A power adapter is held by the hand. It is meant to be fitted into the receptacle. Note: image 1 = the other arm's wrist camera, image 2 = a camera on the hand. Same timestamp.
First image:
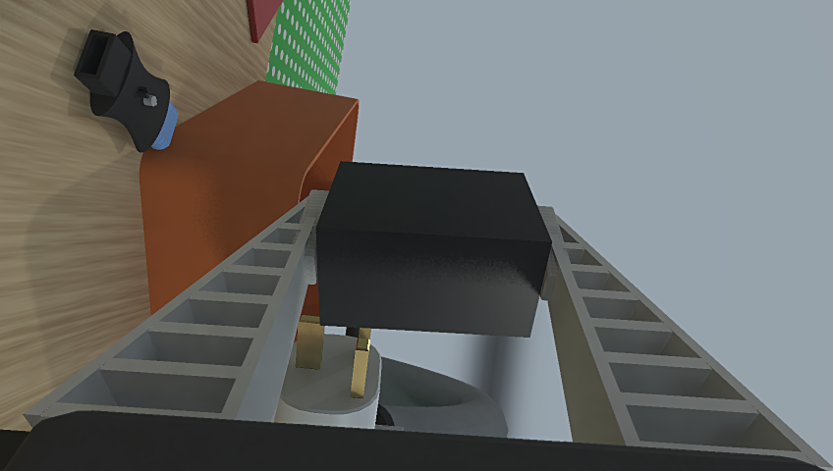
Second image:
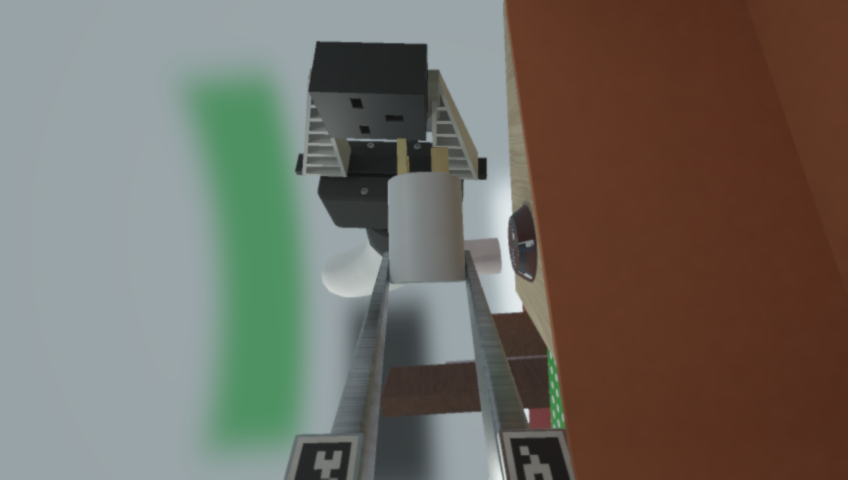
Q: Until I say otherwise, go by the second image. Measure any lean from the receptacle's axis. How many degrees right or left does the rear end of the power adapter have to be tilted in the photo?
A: 5° left.
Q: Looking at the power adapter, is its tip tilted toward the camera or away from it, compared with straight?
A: toward
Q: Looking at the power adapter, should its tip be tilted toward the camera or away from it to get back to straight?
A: away
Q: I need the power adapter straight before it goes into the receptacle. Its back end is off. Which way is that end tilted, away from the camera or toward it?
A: Away from the camera.
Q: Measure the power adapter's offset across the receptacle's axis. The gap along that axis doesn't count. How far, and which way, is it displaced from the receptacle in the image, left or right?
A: 22.3 mm right
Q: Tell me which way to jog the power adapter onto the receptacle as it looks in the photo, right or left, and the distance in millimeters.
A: Left, 22.3 millimeters
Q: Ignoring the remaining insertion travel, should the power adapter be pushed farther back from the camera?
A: Yes.
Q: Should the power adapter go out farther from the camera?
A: Yes
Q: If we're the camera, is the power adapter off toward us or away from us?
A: toward us
